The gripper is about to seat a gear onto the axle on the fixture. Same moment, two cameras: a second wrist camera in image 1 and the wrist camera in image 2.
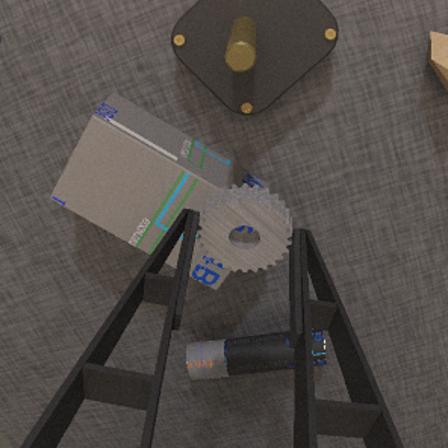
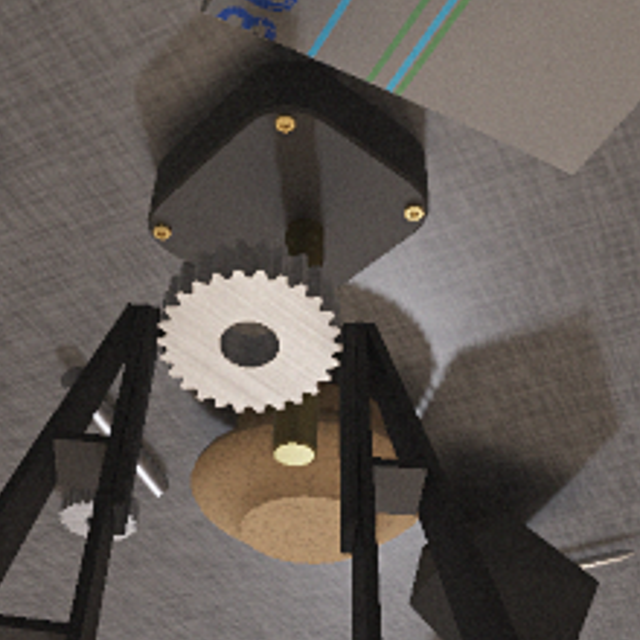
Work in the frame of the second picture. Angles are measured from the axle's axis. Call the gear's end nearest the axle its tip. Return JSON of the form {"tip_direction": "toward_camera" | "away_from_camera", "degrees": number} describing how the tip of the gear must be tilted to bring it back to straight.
{"tip_direction": "toward_camera", "degrees": 11.3}
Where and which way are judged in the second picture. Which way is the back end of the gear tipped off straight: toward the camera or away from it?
The back end is tipped toward the camera.
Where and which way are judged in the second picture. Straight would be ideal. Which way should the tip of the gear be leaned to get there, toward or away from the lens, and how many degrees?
Toward the lens, 11.3°
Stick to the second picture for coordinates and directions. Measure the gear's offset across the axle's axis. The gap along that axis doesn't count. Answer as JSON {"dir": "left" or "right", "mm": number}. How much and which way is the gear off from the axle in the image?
{"dir": "left", "mm": 8}
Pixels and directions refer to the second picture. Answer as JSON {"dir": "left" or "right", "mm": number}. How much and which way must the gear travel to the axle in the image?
{"dir": "right", "mm": 8}
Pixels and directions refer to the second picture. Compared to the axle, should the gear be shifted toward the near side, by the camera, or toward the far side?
Toward the far side, 44 mm.
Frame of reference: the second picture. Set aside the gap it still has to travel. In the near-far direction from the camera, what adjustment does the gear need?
Move it farther from the camera.
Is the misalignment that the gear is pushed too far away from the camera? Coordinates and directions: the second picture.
No
